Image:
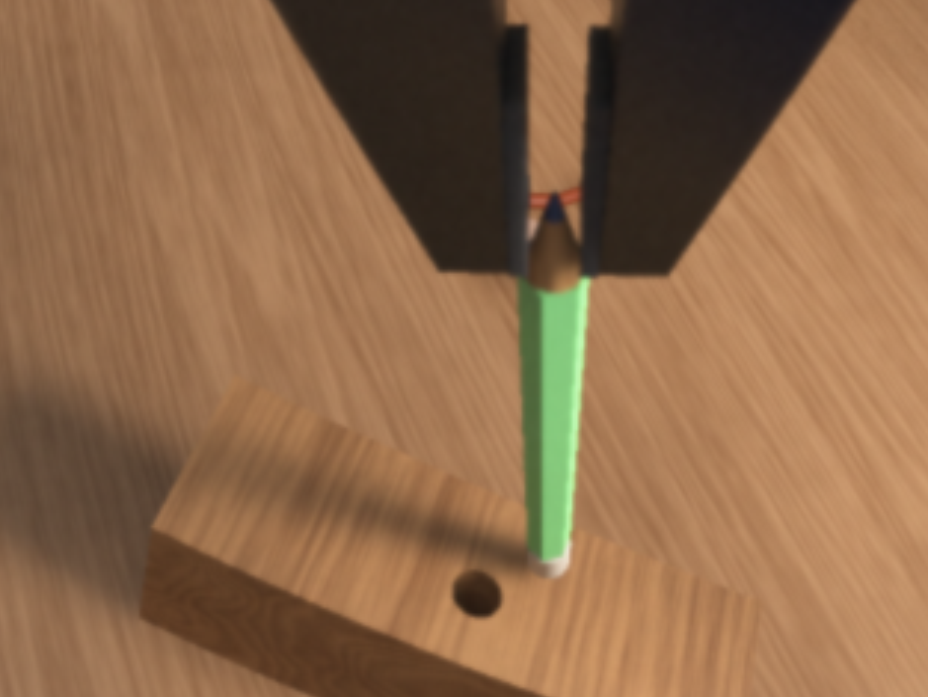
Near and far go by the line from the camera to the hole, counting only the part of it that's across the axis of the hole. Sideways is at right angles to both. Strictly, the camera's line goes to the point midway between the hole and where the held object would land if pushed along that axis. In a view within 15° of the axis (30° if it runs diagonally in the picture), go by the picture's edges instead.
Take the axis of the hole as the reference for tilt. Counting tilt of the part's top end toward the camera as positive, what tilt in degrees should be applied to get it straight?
-21°

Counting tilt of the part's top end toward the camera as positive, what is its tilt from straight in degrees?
21°

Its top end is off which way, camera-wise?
Toward the camera.

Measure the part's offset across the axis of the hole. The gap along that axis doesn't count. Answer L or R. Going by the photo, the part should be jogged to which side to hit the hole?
L

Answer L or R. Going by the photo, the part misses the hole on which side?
R

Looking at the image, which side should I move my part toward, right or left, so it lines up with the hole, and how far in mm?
Left, 5.9 mm

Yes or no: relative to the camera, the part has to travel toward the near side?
Yes

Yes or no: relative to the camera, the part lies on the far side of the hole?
Yes

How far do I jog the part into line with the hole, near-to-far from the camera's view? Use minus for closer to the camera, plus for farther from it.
-13.6 mm

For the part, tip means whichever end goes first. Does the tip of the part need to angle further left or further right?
Further left

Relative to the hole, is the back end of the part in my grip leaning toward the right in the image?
No

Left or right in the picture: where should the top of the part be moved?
Right
